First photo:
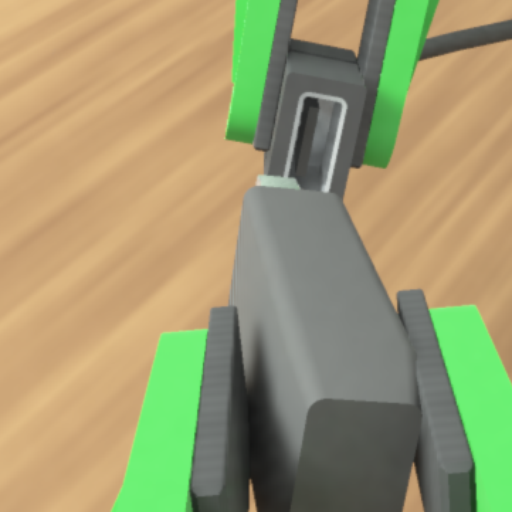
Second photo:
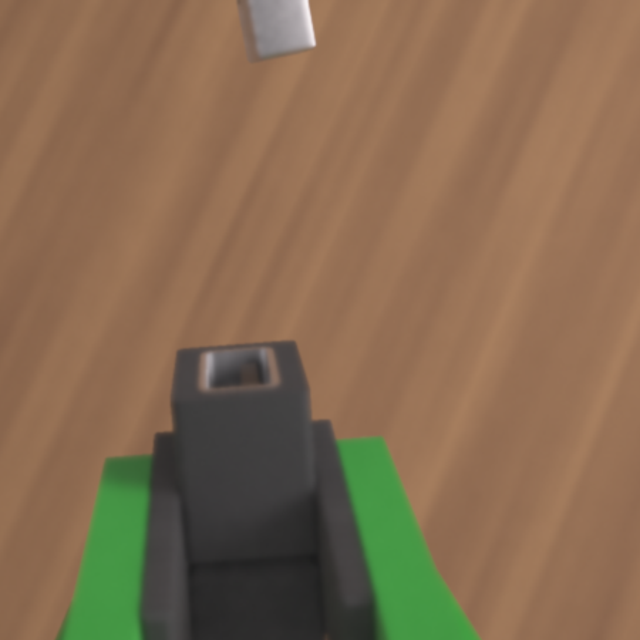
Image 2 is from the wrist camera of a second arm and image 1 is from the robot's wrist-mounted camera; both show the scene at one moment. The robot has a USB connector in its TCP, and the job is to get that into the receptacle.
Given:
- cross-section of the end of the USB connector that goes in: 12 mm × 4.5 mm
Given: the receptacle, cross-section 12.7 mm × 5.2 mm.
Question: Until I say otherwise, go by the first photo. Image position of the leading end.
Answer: (269, 225)

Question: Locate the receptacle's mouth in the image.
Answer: (314, 145)

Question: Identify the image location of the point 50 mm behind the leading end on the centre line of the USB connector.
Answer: (344, 465)

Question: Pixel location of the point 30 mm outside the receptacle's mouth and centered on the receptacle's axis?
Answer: (323, 221)

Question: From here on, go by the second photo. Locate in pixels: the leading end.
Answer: (280, 56)

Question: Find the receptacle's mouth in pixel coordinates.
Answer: (238, 368)

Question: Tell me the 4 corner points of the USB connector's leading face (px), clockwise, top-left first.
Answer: (248, 63), (258, 59), (316, 48), (299, 53)

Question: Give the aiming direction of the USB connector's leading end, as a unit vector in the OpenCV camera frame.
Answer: [0.19, 0.96, 0.20]

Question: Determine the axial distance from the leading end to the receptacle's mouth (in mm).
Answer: 25 mm

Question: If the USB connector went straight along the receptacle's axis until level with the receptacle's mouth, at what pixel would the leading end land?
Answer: (300, 353)

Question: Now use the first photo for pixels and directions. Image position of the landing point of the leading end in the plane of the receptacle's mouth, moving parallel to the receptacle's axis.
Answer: (269, 162)

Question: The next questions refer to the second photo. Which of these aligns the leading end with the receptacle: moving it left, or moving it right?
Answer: Left

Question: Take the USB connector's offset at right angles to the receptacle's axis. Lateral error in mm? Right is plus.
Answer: 5 mm

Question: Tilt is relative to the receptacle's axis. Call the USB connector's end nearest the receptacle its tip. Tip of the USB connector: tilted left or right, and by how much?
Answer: Right by 7°

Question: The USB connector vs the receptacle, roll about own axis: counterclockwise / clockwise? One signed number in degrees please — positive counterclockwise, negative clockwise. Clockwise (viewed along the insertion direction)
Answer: 3

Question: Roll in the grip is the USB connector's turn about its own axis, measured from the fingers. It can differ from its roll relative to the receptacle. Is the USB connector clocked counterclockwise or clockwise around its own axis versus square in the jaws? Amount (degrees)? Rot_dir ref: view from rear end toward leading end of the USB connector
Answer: Clockwise, 14 degrees

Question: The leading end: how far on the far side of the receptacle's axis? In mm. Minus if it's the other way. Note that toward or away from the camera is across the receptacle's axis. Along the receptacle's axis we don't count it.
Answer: 4

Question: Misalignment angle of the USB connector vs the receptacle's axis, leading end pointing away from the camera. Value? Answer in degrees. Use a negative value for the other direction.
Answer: 0

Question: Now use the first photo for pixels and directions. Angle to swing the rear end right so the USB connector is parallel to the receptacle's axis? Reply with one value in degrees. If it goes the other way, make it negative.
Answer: -6

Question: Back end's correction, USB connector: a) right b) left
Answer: b

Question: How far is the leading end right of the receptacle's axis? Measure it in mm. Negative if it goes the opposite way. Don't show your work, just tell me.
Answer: -6
